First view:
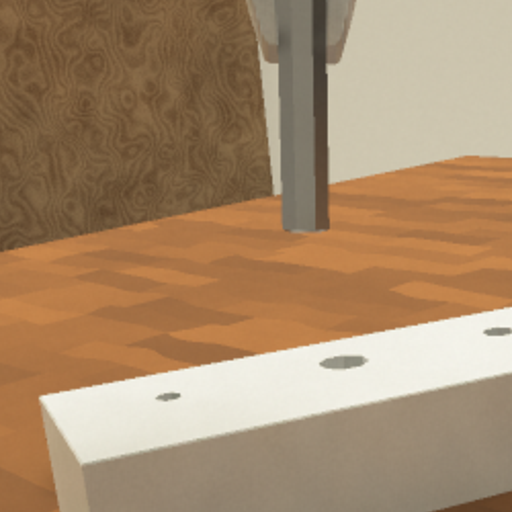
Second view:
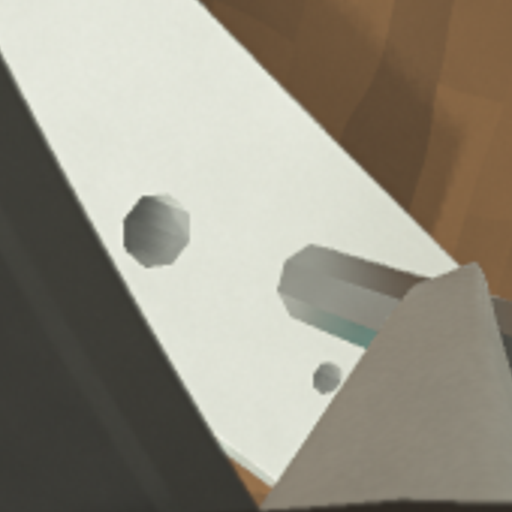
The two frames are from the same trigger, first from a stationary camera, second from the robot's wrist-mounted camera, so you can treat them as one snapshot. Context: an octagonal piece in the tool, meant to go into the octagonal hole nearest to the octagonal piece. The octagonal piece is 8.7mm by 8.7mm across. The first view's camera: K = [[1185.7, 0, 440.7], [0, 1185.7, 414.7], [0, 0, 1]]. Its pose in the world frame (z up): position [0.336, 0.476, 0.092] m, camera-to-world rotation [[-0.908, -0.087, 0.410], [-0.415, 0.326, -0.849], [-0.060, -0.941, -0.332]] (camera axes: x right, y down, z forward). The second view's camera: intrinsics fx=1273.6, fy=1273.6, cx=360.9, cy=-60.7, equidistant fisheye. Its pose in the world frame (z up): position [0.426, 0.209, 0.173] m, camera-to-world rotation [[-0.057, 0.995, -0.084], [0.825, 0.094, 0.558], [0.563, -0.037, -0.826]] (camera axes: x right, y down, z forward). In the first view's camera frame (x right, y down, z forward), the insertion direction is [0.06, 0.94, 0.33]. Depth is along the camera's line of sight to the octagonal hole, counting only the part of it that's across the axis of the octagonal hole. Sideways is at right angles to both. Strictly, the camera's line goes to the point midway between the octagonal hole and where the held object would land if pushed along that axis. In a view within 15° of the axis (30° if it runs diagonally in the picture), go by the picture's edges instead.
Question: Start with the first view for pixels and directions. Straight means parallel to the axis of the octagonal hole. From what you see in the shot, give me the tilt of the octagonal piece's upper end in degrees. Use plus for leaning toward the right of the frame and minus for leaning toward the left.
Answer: 5°

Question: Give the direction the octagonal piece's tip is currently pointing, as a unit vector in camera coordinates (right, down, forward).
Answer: [-0.01, 0.97, 0.25]

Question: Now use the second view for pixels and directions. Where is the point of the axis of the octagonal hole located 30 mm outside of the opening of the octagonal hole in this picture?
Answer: [274, 274]

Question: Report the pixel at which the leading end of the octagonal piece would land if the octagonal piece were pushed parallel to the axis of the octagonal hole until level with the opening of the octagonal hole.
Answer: [201, 243]

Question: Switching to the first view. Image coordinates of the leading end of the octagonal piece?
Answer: [305, 230]

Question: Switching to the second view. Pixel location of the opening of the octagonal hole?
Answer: [157, 230]

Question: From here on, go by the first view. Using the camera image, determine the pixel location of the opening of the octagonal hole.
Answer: [343, 362]

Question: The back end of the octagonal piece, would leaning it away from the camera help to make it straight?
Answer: No

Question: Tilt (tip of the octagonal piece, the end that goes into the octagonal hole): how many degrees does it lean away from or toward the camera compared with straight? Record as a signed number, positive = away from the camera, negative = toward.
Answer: -4°

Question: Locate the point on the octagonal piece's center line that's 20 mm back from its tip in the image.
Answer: [303, 120]

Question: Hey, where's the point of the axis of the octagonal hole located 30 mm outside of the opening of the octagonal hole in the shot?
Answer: [330, 211]

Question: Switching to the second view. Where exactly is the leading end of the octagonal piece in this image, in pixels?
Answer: [312, 282]

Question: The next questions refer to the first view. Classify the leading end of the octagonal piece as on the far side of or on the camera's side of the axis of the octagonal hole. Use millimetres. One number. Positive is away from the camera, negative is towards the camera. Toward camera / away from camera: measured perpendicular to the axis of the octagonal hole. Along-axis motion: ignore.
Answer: -5

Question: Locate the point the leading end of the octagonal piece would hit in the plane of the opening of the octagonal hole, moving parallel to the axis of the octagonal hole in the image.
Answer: [319, 371]

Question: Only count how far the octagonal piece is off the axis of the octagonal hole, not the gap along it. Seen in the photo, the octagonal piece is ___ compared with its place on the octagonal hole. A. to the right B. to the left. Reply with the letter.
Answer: B

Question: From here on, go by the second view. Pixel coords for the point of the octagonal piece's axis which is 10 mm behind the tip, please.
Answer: [353, 297]
